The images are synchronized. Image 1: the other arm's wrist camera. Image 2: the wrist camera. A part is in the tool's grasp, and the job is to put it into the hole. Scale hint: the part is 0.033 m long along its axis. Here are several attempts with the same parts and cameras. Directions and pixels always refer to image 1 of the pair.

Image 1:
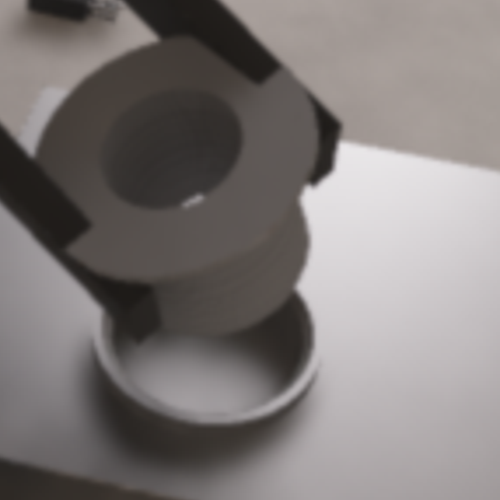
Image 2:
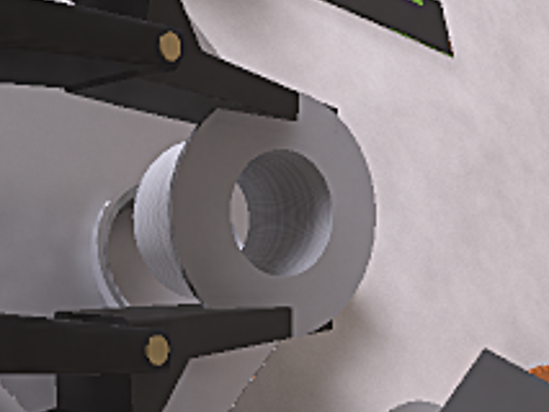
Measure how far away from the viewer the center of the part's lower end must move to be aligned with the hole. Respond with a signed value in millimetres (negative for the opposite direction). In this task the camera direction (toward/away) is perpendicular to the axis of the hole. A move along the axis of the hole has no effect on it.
-3.2

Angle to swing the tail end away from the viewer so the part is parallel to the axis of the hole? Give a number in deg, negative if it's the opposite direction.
14

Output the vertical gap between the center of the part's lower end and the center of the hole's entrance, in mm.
18.7

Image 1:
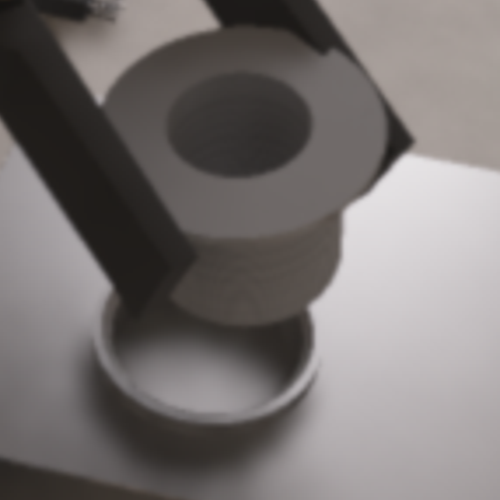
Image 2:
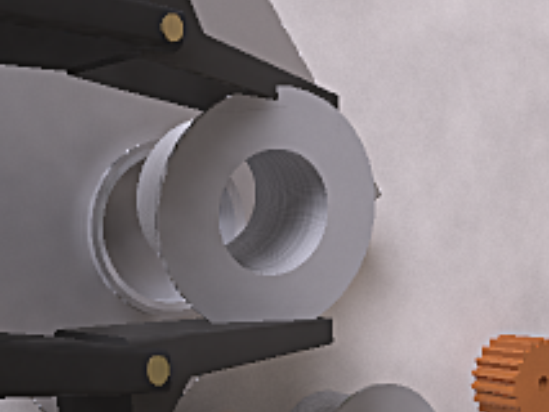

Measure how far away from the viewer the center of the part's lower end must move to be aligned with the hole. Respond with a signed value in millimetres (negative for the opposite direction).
-3.9

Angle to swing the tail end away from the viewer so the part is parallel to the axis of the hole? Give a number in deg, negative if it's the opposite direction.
7

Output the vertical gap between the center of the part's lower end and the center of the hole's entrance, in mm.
20.1
